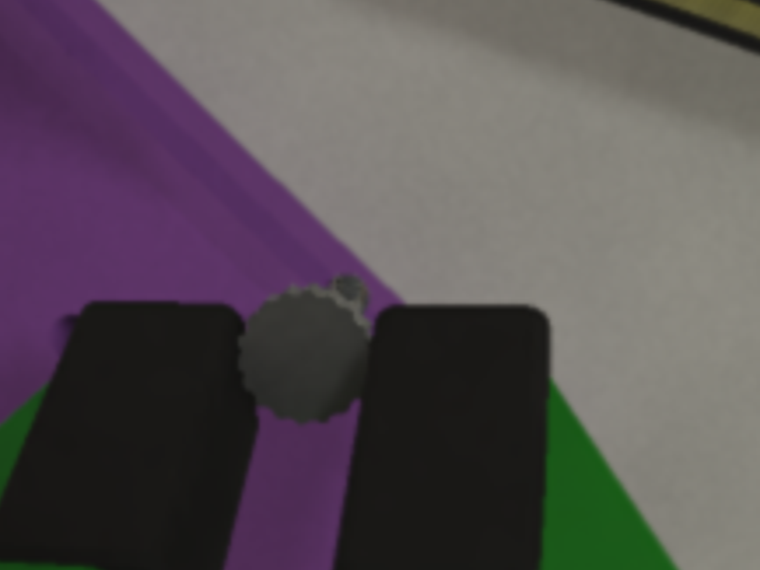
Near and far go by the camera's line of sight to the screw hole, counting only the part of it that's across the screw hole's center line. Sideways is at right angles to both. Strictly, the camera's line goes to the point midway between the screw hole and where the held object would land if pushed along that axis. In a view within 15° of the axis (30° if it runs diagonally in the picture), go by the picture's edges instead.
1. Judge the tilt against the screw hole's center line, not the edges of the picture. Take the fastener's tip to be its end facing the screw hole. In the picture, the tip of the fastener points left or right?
right
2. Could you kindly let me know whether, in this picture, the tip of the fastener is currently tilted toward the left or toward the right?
The tip is tilted toward the right.
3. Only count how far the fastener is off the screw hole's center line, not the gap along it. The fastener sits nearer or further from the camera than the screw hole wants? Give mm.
Nearer, 17.2 mm.
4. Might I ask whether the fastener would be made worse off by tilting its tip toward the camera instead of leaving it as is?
No
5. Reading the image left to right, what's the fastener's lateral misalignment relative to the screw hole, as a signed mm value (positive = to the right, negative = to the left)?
+15.2 mm
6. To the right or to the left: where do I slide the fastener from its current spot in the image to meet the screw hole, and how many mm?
To the left, 15.2 mm
